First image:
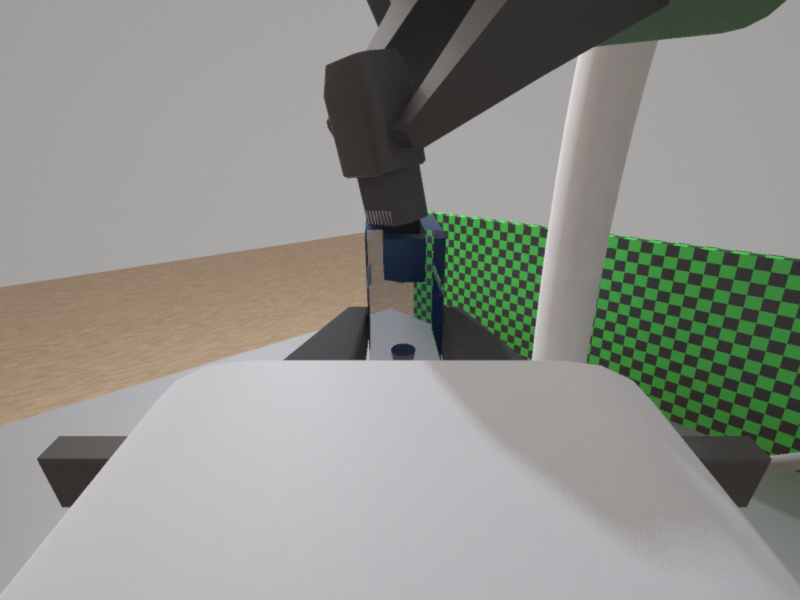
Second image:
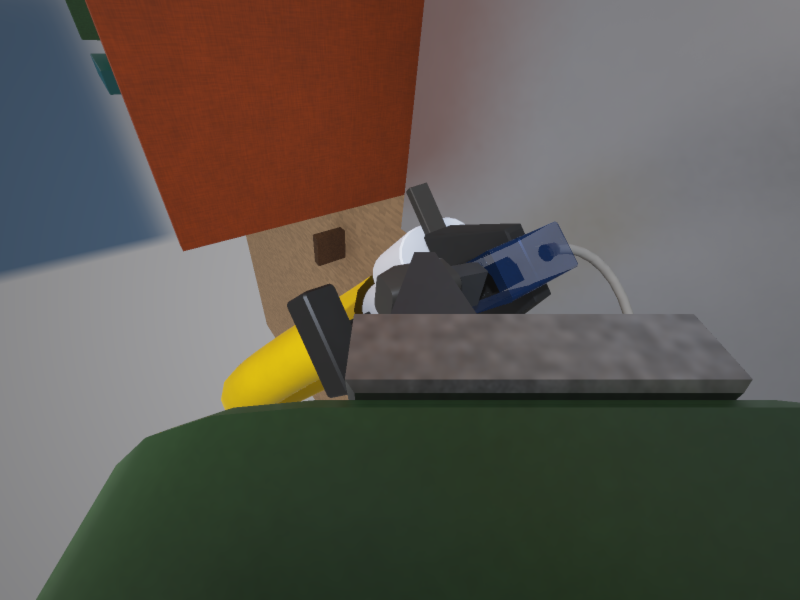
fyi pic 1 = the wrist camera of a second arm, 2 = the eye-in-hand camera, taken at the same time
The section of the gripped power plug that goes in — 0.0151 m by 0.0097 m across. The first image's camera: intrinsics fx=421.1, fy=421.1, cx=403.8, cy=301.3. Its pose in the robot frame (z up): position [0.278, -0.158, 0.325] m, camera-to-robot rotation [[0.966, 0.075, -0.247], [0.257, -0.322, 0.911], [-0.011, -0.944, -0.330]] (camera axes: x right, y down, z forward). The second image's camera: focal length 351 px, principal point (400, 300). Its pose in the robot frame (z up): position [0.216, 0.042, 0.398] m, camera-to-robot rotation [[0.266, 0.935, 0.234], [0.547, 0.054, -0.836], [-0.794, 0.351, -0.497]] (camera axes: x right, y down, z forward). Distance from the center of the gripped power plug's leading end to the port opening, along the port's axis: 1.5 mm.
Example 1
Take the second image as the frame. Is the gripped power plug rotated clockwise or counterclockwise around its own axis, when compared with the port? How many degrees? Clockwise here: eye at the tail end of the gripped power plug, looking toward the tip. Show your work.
Across its tip, its midline runs from (470, 297) to (480, 264)
Matched to the port, that would run from (464, 286) to (487, 275)
So it's rolled about 40° counterclockwise
Final answer: counterclockwise, 40 deg
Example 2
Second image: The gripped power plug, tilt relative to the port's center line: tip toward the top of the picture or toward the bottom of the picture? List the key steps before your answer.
Tip at (475, 281)
30 mm back along its center line: (403, 296)
If it were straight, that would be at (409, 312)
The difference has a component of 17.1 px toward the top of the picture
At about 2.99 px/mm, that's 17.1 / 2.99 = 5.7 mm
Its tail end leans asin(5.7 / 30) = 11° that way, so its tip points toward the bottom of the picture
Final answer: down
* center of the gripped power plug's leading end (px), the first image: (394, 220)
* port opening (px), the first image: (402, 226)
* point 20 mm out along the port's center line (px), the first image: (402, 144)
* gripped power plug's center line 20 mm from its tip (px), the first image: (378, 140)
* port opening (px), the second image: (480, 284)
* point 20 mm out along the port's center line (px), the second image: (438, 305)
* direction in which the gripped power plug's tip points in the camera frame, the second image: [0.89, -0.19, 0.42]
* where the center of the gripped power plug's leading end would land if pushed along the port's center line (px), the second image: (478, 279)
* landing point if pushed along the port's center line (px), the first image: (394, 226)
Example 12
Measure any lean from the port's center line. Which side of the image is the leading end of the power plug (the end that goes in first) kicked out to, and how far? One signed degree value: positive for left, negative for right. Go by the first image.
-11°
